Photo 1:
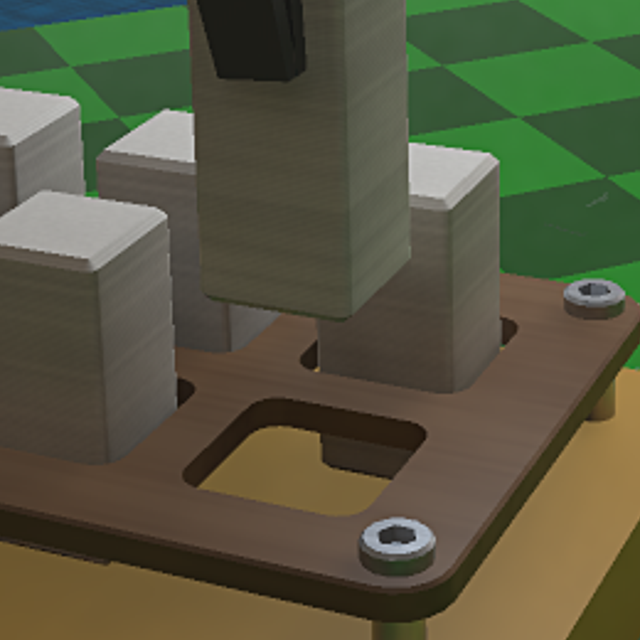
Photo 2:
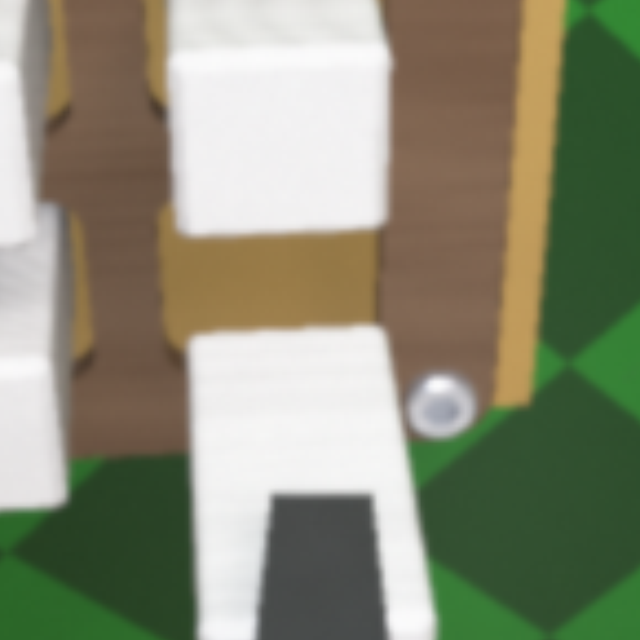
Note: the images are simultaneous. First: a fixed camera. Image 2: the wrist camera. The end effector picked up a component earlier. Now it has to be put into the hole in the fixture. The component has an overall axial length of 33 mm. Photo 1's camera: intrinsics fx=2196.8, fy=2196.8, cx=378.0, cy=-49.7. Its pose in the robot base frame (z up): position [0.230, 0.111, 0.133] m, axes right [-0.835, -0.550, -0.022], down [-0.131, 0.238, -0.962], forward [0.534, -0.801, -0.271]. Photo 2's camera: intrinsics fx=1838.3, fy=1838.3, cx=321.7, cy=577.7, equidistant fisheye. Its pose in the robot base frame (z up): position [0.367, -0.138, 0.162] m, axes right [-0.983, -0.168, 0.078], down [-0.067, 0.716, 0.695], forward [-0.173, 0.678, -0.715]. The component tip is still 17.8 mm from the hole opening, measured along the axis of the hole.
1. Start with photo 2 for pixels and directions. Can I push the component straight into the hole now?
Yes. It's lined up and straight, so guide it straight in.
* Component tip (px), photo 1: (307, 283)
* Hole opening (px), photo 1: (306, 453)
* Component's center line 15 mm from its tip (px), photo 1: (303, 136)
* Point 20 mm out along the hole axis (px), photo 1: (300, 265)
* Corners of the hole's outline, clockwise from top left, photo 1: (170, 482), (261, 393), (437, 426), (356, 521)
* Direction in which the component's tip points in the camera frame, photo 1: [0.02, 0.96, 0.27]
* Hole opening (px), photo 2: (271, 284)
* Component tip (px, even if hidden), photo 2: (287, 400)
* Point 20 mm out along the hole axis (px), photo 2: (285, 425)
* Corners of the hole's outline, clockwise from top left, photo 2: (155, 197), (382, 186), (378, 366), (166, 376)
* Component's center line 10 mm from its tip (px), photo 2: (295, 481)
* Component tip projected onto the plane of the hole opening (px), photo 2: (274, 276)
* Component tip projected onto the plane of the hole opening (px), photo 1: (313, 450)
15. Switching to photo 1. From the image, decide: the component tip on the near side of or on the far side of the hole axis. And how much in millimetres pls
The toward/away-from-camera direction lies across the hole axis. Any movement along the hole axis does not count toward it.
0.6 mm to the far side
